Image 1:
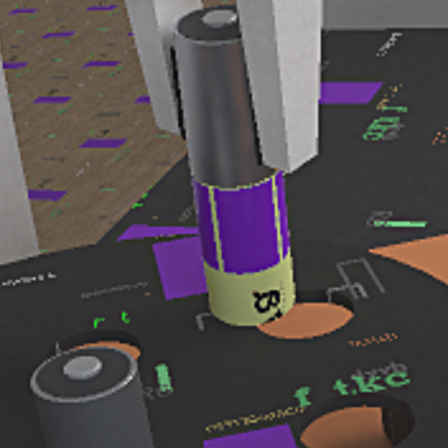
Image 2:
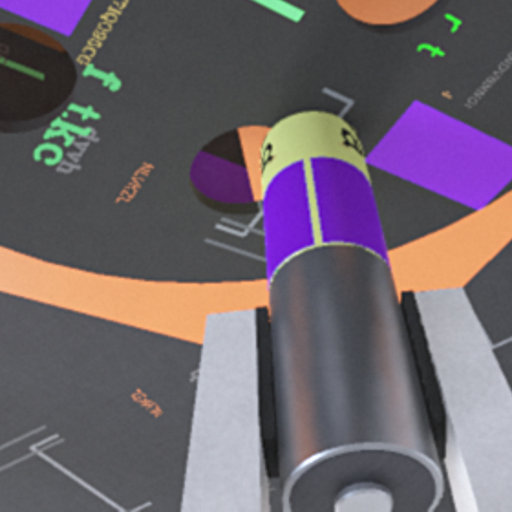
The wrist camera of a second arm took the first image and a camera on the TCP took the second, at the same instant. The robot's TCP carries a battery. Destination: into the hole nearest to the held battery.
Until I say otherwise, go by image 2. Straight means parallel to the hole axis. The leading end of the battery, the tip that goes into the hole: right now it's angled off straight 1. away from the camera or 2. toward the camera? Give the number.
1

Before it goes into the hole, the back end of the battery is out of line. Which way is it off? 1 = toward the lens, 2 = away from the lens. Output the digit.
1

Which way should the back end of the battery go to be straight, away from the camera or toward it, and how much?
Away from the camera, 6.0 degrees.

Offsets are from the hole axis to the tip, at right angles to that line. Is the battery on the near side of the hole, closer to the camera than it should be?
Yes

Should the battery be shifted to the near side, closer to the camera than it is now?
No

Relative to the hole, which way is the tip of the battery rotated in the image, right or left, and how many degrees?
Right, 6.3 degrees

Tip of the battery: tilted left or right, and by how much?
Right by 6.3°

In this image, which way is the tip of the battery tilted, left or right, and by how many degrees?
Right, 6.3 degrees

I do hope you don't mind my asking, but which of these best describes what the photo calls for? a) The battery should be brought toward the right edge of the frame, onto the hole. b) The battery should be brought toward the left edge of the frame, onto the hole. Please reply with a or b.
b

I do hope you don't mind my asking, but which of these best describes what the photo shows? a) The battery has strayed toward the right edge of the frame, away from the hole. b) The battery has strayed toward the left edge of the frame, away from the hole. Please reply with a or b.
a
